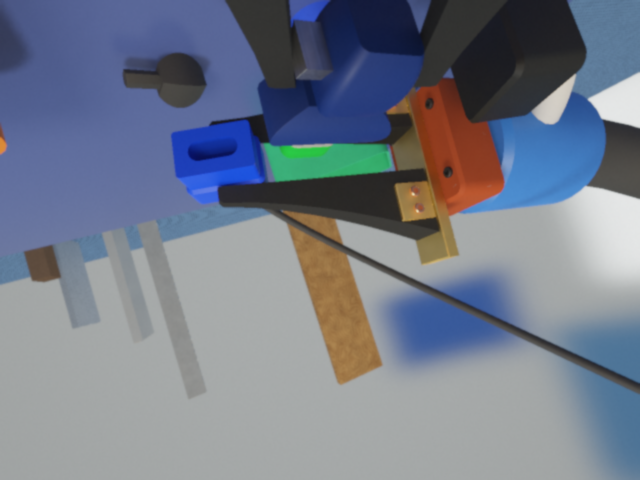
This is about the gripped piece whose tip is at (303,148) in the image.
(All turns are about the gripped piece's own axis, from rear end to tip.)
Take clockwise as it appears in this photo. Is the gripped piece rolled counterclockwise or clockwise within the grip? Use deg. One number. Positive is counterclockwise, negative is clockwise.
14
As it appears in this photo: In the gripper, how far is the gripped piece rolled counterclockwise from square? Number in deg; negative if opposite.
14
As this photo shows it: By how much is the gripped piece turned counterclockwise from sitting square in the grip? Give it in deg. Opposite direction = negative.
14
